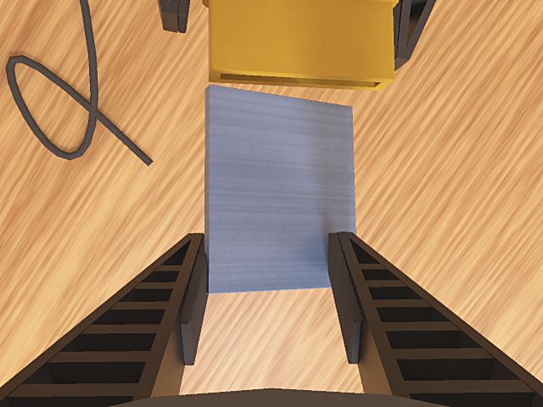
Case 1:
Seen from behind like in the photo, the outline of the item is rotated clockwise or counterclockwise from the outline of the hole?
clockwise
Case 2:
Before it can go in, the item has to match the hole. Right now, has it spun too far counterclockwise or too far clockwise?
clockwise
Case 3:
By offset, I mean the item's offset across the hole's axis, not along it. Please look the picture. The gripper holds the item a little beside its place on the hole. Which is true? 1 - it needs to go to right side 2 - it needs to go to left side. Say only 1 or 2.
1
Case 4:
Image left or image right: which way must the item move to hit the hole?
Image right
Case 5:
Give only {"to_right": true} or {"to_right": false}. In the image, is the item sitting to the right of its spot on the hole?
{"to_right": false}
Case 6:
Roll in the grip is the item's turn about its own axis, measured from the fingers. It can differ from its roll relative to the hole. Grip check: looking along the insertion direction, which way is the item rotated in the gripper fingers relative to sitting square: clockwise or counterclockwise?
Clockwise
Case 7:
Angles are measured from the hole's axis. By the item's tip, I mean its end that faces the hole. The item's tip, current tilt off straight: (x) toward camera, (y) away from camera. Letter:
y
